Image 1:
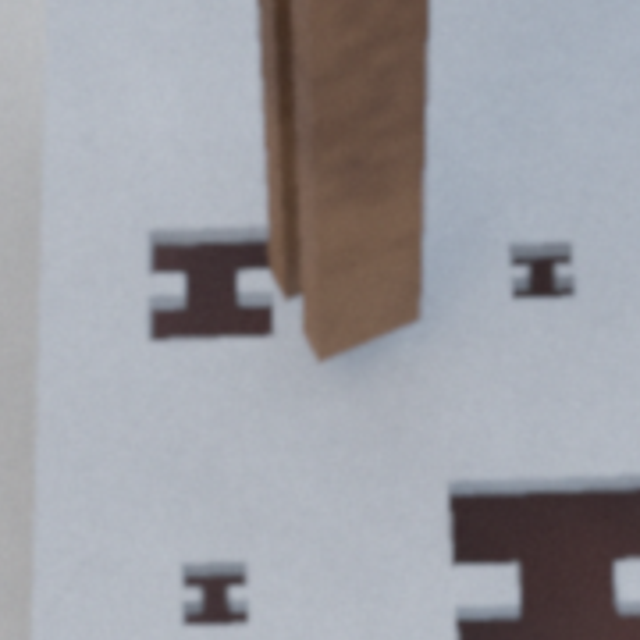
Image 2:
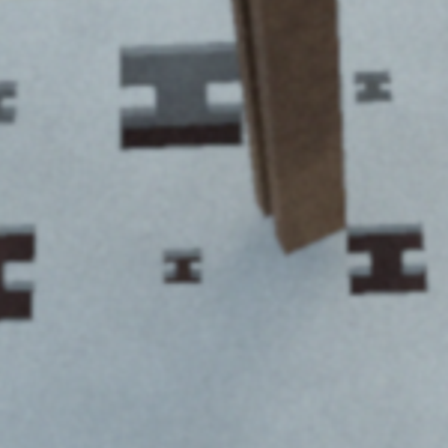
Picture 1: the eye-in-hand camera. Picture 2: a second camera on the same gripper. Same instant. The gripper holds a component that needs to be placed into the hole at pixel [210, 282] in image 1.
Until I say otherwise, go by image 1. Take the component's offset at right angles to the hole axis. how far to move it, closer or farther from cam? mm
farther, 5 mm

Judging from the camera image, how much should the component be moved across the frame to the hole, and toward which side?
10 mm toward the left

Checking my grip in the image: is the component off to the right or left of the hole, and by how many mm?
Right, 10 mm

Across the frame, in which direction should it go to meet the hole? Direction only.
left

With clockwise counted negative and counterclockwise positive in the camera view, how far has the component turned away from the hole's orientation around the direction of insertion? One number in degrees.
+23.9°
